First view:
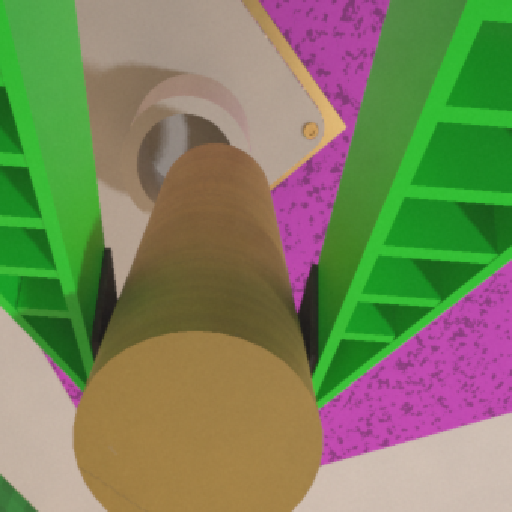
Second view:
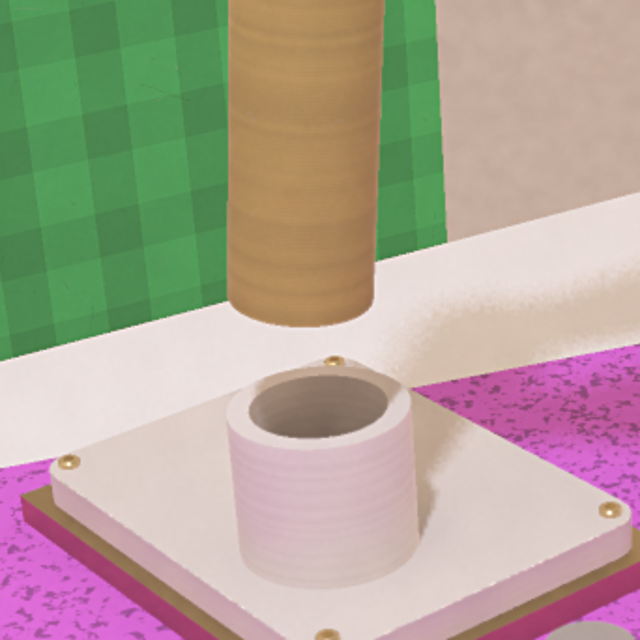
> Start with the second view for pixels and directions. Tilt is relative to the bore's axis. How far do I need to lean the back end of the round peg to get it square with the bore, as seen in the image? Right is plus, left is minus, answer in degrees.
-5°
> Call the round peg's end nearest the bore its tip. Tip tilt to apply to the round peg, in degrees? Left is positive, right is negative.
-5°
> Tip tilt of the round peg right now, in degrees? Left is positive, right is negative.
+5°
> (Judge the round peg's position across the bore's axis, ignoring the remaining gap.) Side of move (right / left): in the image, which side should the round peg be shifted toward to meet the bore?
Right
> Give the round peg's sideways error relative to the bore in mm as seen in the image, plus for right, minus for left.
-2 mm
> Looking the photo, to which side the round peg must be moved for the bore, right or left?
Right
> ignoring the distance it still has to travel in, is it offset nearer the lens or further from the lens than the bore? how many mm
nearer the lens, 9 mm
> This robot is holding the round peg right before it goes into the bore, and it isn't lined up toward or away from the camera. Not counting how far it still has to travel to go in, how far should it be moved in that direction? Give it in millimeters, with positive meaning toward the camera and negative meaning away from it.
-9 mm
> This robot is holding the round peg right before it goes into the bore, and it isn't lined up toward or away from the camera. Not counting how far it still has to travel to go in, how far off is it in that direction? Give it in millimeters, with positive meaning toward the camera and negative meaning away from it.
+9 mm
